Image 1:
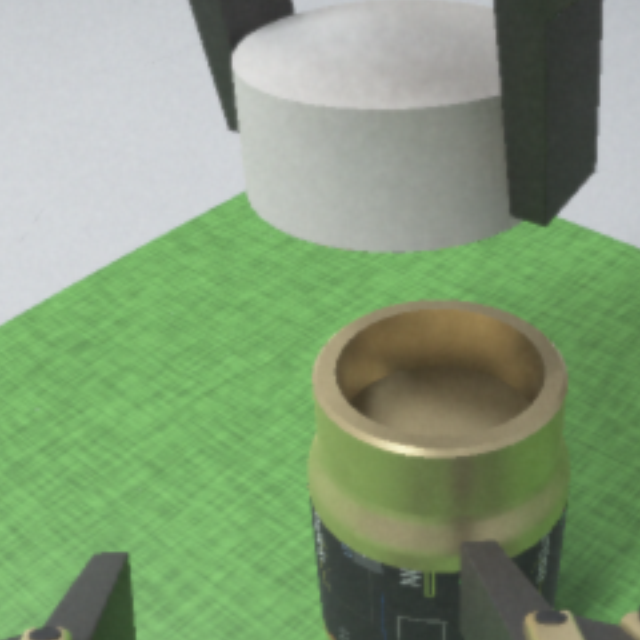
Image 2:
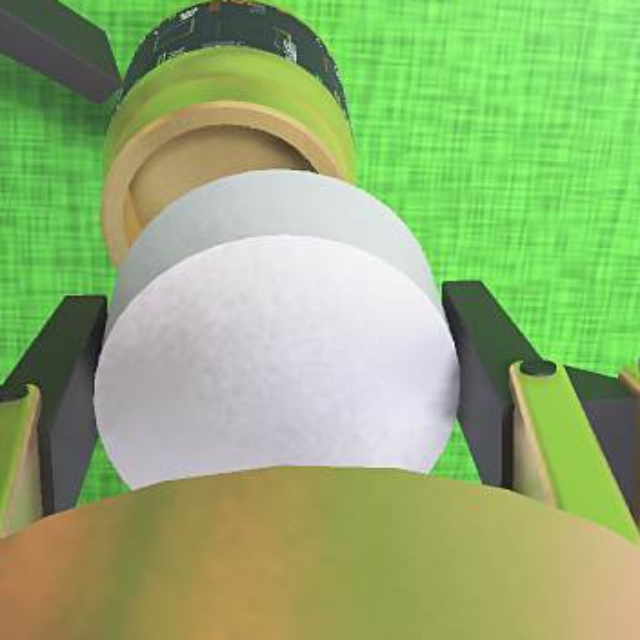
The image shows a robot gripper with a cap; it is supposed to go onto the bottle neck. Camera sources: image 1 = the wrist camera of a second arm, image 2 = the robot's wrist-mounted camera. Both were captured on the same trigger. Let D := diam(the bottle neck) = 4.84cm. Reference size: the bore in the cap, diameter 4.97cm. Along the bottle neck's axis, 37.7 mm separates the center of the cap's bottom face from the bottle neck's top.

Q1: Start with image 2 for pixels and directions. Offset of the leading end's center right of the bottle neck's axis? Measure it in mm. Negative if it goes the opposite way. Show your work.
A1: Leading end at [276, 317], bottle neck at [227, 220]
Gap along the axis ≈ 37.7 mm
Pushed straight on, it lands at [273, 219]
Its miss has a component of 46.0 px right
Scale that way ≈ 5.23 px/mm
Offset = 46.0 / 5.23 = 8.8 mm
So: 8.8

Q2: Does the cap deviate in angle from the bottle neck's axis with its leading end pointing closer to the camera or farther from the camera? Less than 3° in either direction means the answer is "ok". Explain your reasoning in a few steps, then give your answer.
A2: If it were straight, the cap would be seen about 30° from end-on
It's seen about 30° from end-on
Its rear end leans 30 - 30 = 0°
So: ok
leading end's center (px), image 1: [399, 175]
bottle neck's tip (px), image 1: [440, 367]
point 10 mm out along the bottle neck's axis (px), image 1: [440, 324]
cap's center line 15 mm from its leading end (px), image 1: [396, 96]
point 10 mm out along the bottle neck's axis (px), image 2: [226, 243]
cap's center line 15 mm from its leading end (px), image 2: [278, 366]
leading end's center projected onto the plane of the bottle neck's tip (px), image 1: [402, 351]
